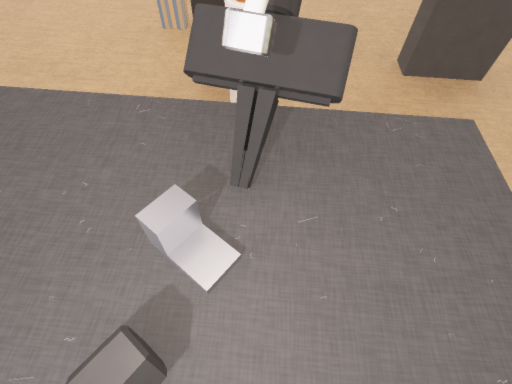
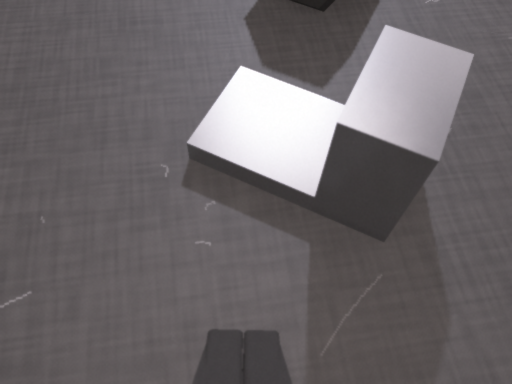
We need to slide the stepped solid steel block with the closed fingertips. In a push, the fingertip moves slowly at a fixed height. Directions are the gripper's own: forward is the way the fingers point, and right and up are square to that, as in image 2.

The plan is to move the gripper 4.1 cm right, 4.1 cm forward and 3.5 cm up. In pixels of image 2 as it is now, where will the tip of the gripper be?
(375, 185)

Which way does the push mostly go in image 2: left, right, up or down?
up

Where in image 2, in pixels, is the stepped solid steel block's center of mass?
(351, 137)

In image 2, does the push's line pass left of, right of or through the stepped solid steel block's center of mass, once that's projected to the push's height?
Right of it

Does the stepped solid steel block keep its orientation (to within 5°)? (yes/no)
no
